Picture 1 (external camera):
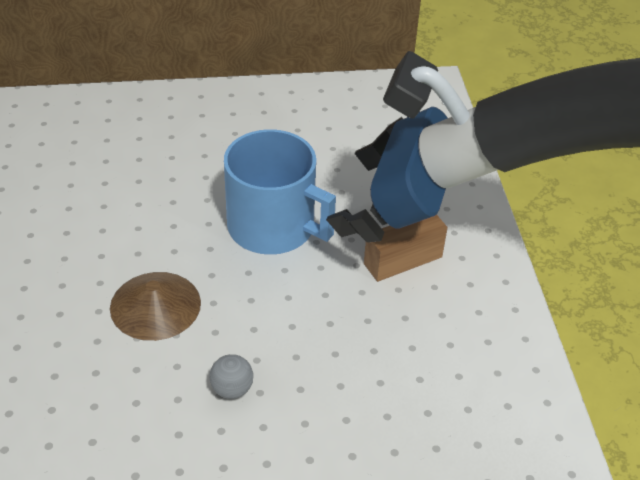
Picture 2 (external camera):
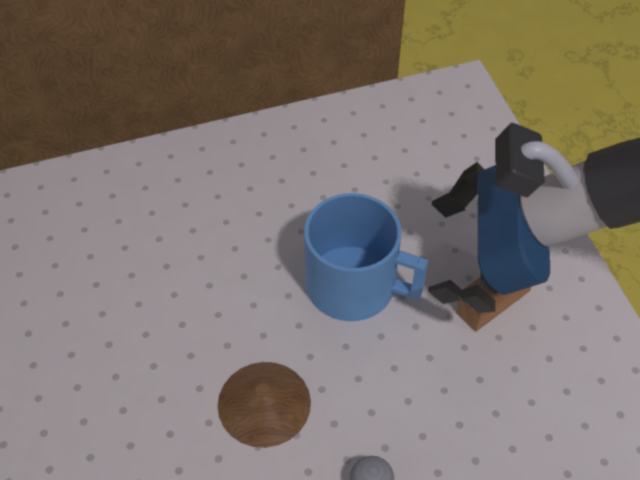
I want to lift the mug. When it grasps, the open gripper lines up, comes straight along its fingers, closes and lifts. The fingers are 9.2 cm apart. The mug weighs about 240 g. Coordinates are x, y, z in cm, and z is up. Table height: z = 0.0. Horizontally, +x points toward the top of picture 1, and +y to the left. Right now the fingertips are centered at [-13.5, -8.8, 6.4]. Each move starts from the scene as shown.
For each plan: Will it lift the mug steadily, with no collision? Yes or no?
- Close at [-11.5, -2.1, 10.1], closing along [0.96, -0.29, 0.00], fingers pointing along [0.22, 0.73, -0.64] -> No
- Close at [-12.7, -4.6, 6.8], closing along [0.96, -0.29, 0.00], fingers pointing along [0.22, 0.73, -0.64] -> Yes
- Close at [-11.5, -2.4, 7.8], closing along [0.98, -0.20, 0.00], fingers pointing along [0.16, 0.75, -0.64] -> Yes
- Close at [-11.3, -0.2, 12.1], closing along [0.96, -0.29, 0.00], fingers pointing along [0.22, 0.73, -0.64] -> No
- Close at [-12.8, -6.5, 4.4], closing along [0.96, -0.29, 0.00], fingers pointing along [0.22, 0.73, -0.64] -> Yes
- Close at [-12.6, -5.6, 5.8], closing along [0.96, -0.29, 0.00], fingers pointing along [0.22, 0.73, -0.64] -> Yes
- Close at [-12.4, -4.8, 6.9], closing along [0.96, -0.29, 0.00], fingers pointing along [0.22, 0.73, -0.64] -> Yes
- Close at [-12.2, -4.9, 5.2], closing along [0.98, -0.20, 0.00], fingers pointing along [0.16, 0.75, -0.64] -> Yes
